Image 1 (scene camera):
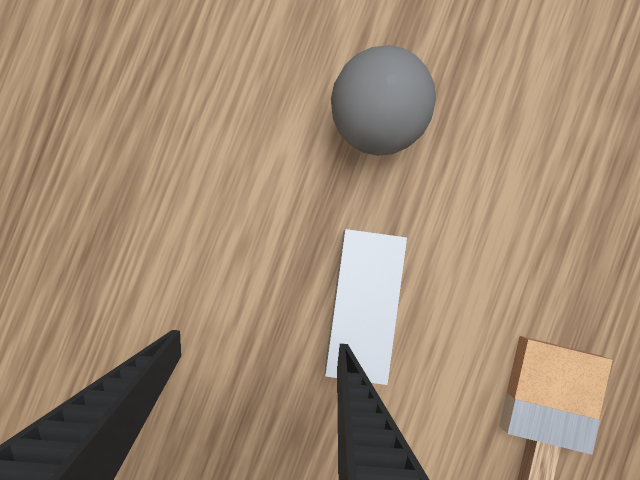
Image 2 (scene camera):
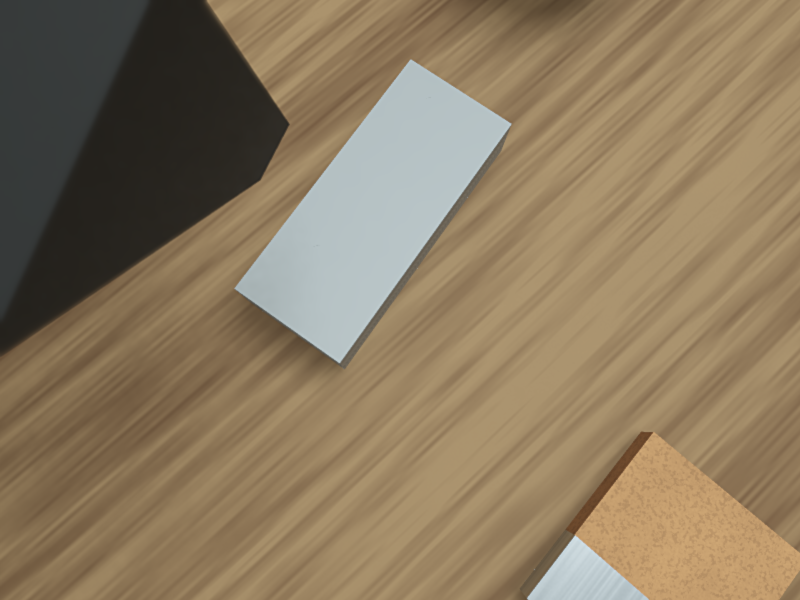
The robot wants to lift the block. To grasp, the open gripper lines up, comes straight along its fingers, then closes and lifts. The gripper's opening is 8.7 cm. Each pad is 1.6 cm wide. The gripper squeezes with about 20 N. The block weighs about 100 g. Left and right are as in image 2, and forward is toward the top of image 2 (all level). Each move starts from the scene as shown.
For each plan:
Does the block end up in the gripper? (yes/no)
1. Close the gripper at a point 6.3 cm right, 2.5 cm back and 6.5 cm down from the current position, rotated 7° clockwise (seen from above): yes
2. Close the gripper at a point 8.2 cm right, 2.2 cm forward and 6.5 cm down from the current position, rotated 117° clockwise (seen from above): no
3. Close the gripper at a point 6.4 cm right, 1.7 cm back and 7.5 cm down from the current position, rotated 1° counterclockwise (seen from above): yes
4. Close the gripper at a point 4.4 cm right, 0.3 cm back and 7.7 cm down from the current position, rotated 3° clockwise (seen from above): no
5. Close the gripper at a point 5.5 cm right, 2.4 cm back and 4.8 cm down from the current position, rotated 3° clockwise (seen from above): no
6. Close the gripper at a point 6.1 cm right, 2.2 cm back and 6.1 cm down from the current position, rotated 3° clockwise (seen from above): yes
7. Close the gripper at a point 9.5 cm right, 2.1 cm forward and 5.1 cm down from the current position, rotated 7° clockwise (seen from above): no
